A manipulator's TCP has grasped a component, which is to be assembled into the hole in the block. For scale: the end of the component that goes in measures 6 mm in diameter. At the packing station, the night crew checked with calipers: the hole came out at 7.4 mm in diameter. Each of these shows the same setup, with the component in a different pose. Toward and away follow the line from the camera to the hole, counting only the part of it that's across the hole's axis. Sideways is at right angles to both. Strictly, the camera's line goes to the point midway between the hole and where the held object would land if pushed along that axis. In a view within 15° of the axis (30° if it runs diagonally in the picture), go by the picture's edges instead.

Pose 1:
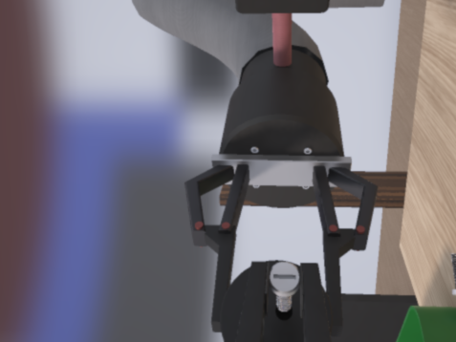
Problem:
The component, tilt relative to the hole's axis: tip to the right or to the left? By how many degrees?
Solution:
0°

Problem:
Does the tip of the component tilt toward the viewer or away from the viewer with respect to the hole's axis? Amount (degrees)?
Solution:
0°

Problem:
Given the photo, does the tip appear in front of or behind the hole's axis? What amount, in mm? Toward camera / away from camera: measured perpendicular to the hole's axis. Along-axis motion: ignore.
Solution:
0.0 mm

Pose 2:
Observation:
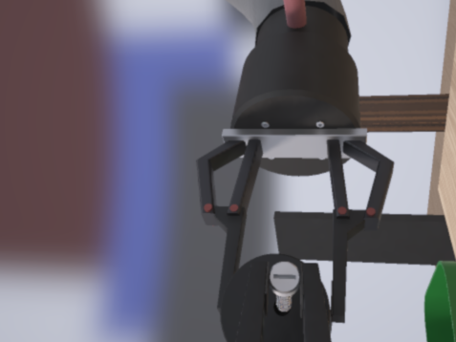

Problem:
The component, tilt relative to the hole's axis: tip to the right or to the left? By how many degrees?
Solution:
7° left

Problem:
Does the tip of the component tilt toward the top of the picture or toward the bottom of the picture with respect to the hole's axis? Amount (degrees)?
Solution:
10° down

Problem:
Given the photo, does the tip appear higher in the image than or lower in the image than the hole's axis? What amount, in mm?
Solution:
0.2 mm lower

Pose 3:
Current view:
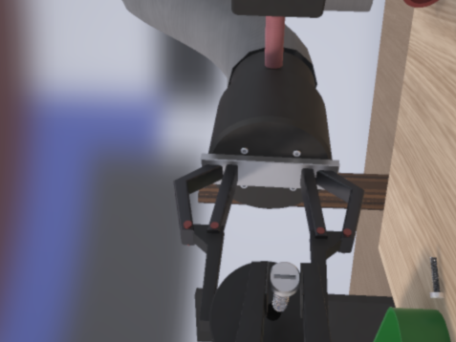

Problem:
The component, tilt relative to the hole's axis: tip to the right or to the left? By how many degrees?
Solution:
0°

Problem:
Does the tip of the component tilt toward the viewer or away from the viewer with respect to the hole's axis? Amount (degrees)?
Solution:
0°

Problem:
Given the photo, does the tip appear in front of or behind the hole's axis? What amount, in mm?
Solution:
0.1 mm in front

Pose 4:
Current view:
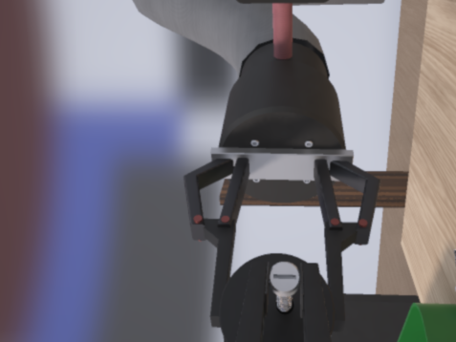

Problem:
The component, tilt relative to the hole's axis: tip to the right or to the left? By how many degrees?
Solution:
0°

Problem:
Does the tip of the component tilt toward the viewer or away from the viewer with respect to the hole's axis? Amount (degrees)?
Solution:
0°

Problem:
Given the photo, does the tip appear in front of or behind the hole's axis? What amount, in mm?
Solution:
0.5 mm in front

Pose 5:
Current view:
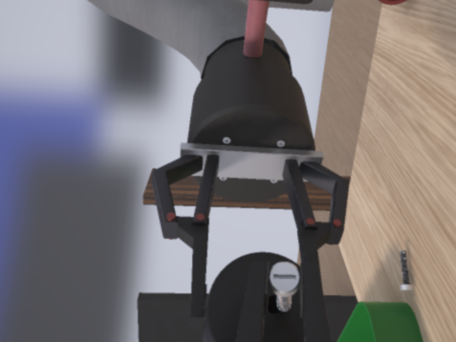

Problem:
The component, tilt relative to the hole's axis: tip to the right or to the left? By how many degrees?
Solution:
8° right

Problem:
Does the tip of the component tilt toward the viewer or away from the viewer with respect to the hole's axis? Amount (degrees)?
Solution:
5° away

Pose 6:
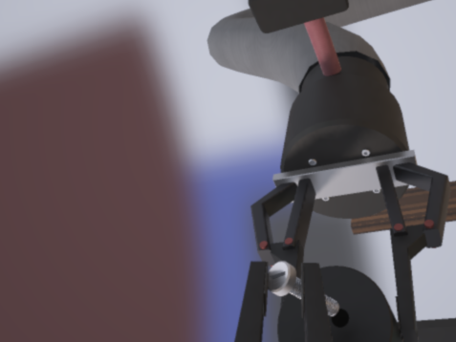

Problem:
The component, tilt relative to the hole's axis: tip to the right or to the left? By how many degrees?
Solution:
22° right

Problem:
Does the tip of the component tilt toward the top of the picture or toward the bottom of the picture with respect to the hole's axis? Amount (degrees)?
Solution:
5° down

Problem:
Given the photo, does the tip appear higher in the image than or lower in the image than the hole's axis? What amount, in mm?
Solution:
0.0 mm

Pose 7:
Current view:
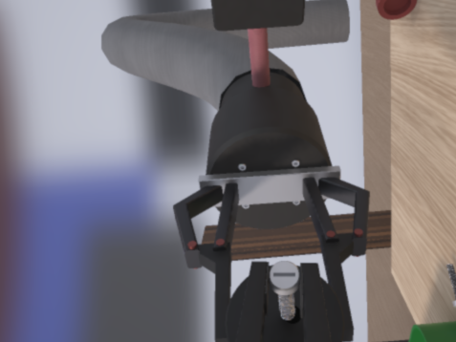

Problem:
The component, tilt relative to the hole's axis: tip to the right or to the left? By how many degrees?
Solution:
2° right

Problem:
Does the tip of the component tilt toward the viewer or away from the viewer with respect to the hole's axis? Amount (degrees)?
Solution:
1° toward

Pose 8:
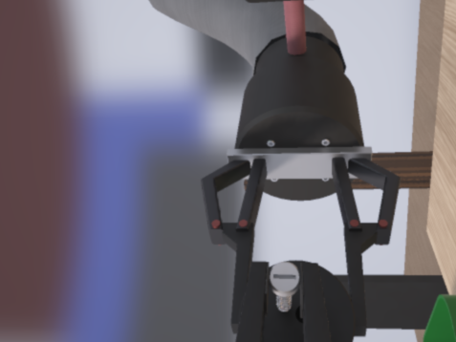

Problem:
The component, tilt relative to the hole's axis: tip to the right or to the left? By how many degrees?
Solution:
4° left

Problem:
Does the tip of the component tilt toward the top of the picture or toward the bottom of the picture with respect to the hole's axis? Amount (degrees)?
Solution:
2° down

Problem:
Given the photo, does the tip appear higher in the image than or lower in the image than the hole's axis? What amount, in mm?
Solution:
2.9 mm higher
